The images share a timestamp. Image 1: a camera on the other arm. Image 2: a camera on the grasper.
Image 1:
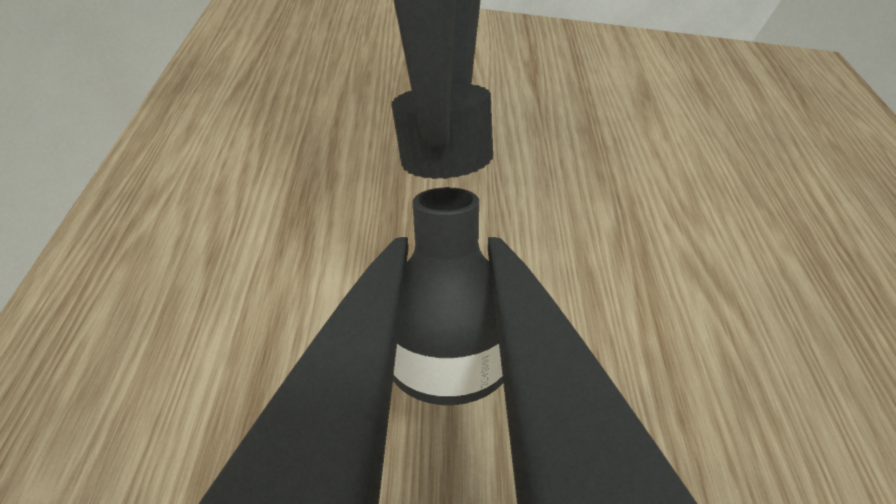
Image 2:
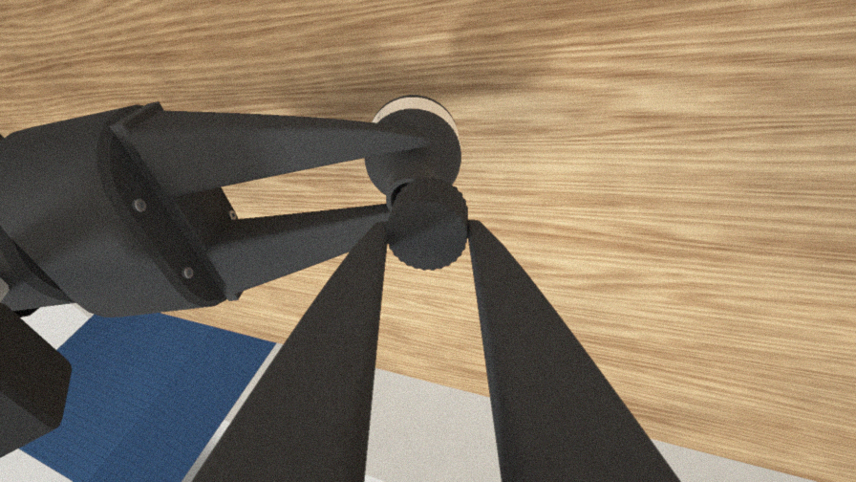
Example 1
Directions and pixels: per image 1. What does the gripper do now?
Swing the held lid's rear end 4° right and 5° to the far side, pivoting on its leading end. Shift the held lid 0.6 mm left and 6.9 mm to the near side. Then guide it straight on.
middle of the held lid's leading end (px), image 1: (447, 158)
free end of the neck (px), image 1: (445, 199)
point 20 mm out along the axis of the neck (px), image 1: (444, 125)
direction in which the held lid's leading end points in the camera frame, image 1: [0.10, 0.81, 0.57]
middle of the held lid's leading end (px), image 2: (430, 211)
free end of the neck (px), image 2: (411, 200)
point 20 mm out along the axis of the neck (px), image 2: (410, 231)
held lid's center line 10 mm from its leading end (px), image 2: (428, 226)
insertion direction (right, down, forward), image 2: [-0.01, -0.58, 0.82]
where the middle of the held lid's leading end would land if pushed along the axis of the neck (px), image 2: (430, 198)
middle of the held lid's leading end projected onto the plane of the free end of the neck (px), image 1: (447, 189)
